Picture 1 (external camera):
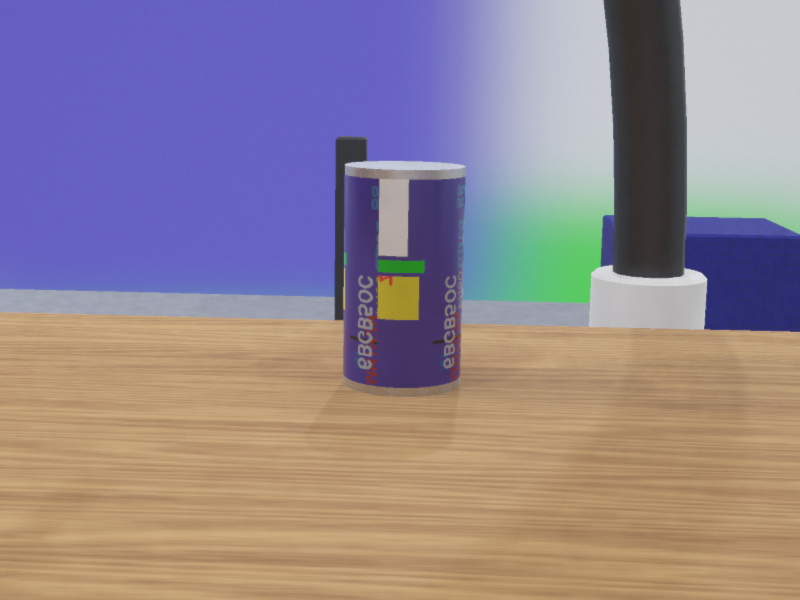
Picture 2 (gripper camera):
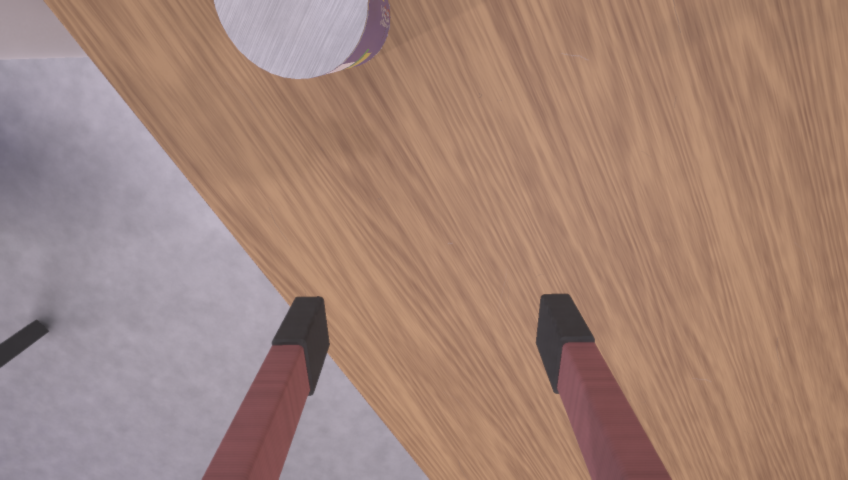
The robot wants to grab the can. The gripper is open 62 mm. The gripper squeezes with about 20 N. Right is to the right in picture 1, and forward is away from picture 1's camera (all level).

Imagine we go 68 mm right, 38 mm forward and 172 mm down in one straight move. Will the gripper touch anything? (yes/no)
no
